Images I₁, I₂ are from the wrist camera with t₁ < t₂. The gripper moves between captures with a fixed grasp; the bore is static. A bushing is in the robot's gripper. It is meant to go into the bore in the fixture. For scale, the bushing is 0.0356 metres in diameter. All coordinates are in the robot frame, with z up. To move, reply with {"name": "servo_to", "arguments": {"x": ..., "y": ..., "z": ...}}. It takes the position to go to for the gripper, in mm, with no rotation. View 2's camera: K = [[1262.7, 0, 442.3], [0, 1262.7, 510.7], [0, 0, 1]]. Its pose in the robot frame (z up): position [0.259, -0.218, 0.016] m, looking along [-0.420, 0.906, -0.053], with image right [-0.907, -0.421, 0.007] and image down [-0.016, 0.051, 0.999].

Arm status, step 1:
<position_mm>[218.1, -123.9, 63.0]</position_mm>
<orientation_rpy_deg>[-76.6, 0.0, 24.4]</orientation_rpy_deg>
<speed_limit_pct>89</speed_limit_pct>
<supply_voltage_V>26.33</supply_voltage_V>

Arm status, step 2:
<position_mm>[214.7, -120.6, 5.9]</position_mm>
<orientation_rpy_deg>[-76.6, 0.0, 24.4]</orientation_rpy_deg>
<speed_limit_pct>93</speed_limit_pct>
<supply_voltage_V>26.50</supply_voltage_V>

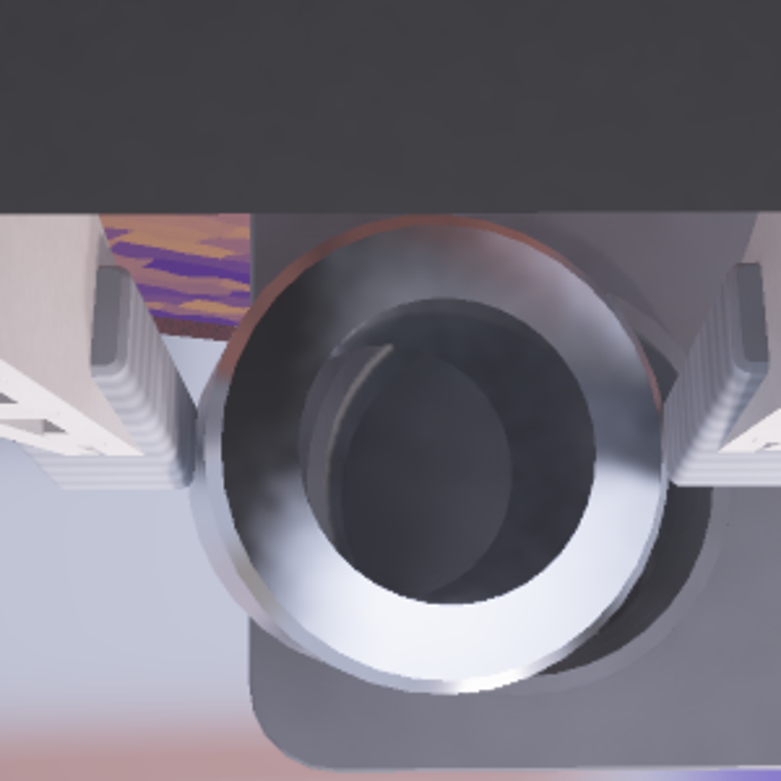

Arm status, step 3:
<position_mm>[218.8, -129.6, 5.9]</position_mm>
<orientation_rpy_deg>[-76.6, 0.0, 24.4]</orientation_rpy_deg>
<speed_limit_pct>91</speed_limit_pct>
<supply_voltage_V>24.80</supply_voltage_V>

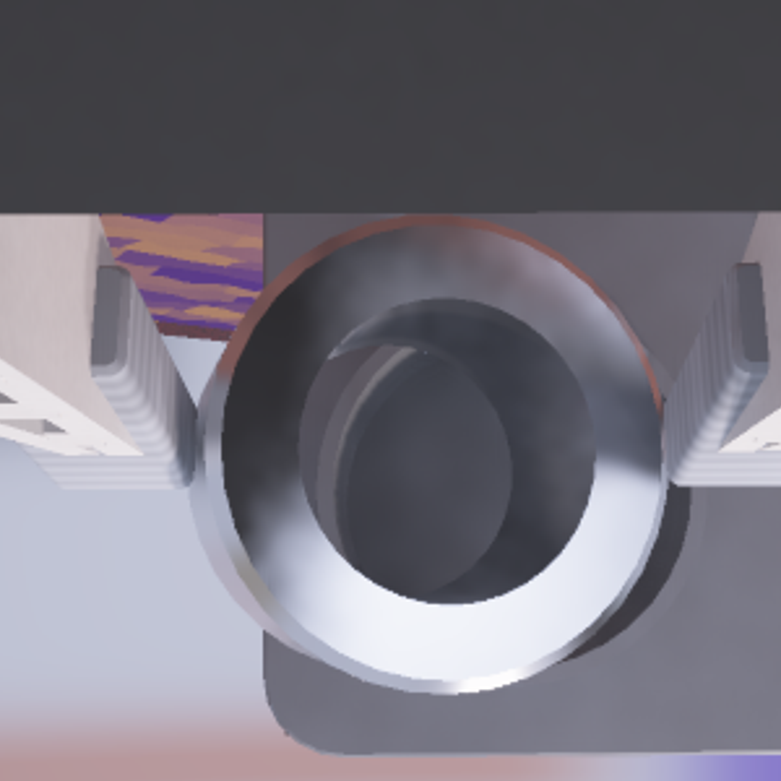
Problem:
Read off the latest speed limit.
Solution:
91%

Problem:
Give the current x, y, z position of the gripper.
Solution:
[218.8, -129.6, 5.9]

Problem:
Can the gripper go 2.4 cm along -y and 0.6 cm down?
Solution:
{"name": "servo_to", "arguments": {"x": 218.8, "y": -153.6, "z": -0.1}}
